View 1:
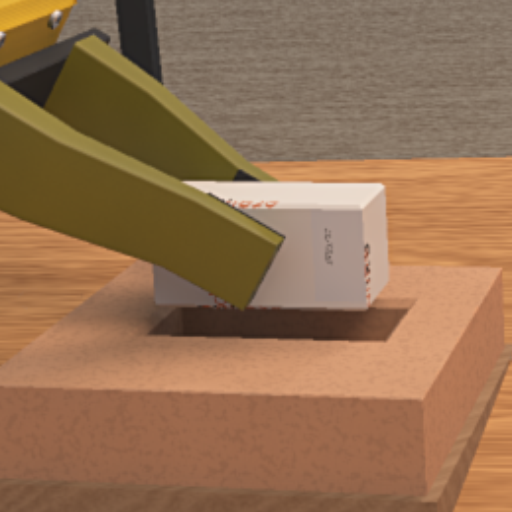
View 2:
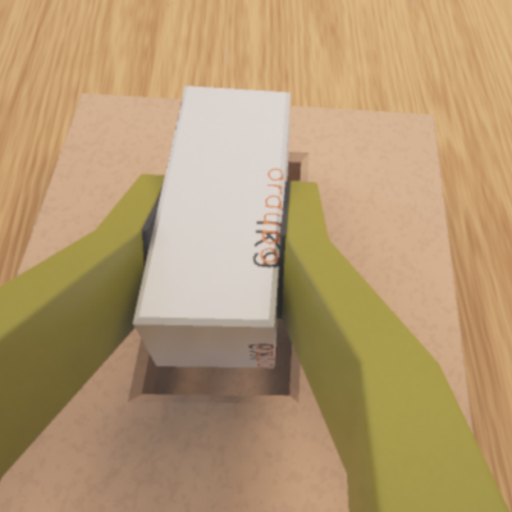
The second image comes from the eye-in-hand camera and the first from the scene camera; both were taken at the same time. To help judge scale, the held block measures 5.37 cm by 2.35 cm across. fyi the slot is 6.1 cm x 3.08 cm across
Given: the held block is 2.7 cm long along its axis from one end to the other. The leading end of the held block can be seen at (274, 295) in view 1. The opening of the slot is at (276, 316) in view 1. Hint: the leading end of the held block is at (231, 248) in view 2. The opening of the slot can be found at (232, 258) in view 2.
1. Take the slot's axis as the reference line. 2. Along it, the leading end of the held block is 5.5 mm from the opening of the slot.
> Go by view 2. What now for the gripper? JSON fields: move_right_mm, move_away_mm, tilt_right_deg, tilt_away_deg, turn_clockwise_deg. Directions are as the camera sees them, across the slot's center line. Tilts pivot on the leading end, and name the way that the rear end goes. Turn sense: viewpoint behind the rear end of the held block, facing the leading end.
{"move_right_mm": -0.1, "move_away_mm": 0.2, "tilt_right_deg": 0, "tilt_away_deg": 0, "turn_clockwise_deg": 0}
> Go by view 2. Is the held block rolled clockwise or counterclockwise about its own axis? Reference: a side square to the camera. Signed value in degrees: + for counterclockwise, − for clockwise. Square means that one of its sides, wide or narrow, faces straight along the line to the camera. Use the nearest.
-13
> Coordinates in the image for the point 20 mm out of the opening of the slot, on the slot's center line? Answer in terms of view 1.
(271, 239)
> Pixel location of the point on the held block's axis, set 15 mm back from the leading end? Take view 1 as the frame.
(270, 237)
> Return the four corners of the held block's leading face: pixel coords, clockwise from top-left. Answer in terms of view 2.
(200, 155), (284, 160), (269, 364), (163, 362)
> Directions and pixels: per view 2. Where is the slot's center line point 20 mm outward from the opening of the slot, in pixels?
(226, 217)
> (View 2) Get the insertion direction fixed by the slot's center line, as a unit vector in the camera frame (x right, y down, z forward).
[-0.11, 0.60, 0.79]
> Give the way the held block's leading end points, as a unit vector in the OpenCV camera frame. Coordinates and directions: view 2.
[-0.11, 0.60, 0.79]
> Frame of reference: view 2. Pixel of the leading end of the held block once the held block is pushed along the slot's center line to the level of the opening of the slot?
(232, 259)
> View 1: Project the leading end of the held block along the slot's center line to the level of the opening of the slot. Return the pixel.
(275, 316)
